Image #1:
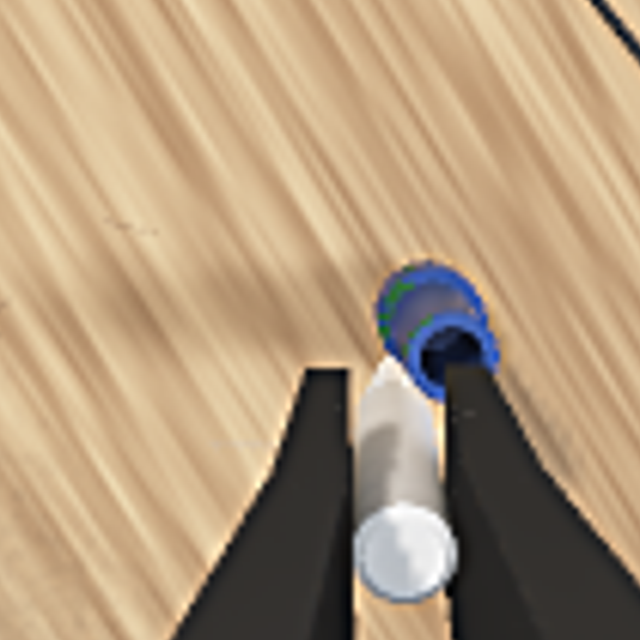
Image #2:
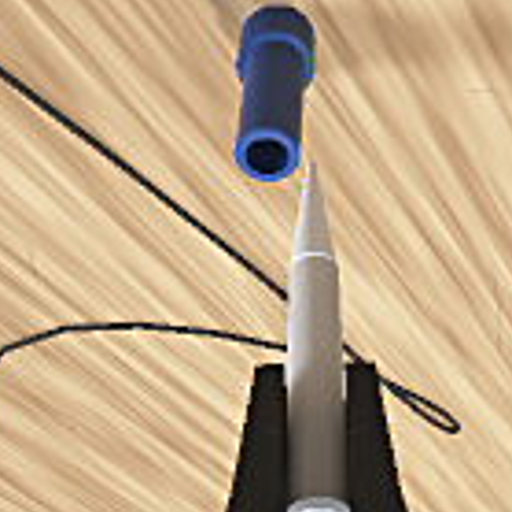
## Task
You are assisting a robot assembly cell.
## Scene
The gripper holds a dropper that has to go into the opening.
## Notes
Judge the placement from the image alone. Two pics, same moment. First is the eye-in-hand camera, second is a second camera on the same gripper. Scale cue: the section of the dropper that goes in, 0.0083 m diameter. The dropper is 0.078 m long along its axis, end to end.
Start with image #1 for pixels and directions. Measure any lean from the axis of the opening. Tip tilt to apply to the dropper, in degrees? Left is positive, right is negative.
+2°
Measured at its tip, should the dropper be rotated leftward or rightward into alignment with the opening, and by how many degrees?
Leftward, 2°
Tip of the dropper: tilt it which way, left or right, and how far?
2° to the left
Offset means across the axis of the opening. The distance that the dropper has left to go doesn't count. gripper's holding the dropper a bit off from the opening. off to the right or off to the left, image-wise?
to the left
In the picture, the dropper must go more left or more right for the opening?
More right
